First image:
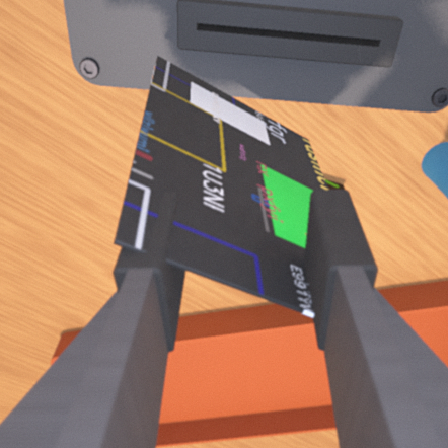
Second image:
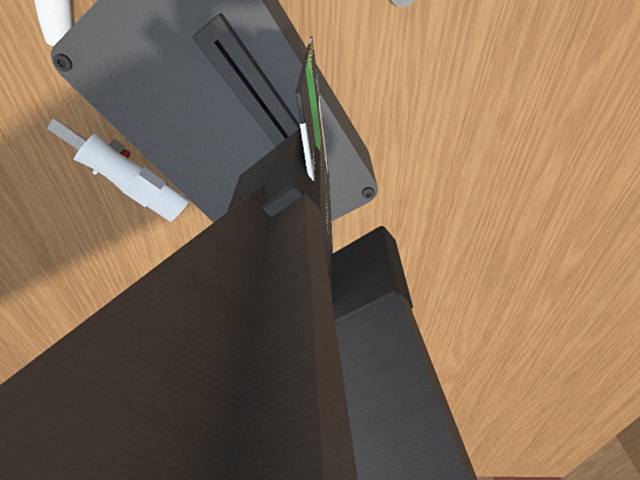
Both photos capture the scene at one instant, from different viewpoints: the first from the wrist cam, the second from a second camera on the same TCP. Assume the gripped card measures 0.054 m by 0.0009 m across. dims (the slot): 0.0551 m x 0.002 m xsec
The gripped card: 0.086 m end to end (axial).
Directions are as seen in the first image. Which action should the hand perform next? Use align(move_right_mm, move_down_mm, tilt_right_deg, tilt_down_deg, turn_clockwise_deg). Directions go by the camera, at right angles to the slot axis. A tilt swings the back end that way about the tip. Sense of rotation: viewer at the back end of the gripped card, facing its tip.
align(15.2, -17.4, -4, -3, -26)
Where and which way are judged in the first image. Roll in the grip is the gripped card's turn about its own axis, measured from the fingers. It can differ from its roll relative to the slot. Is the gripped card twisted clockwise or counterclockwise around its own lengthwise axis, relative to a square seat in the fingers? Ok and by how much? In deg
31° clockwise
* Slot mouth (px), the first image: (289, 35)
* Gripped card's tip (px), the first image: (238, 101)
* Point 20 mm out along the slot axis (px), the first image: (295, 52)
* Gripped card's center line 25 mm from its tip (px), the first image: (244, 137)
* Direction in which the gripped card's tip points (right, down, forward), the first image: [-0.07, -0.67, 0.74]
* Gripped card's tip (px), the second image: (320, 114)
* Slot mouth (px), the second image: (263, 105)
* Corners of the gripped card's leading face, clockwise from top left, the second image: (310, 40), (313, 40), (329, 174), (327, 175)
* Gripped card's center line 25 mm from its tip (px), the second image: (320, 135)
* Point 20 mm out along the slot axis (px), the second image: (256, 124)
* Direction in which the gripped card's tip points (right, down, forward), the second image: [0.00, -0.57, 0.82]
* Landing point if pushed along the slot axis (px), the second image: (320, 109)
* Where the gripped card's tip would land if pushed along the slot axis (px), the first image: (238, 95)
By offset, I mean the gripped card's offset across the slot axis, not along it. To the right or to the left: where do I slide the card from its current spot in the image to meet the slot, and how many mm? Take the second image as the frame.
To the left, 22.8 mm
